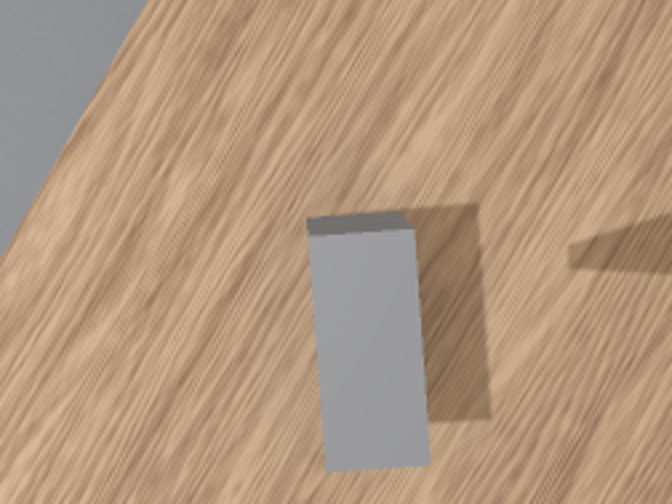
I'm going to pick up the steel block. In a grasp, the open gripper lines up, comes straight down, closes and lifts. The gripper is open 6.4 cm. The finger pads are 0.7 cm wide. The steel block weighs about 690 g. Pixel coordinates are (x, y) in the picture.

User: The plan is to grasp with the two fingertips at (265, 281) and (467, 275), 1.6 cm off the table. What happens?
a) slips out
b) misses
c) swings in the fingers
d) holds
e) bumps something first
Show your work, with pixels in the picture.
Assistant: Way in: clear.
The fingers overlap it by 2.4 cm from their tips.
Width at the pads: 3.0 cm
Once gripped, the pads press on it head-on.
Weight: about 690 g
Center of mass: (364, 334), 1.7 cm horizontally from the middle of where it's gripped
The pads can hold that.
Answer: d
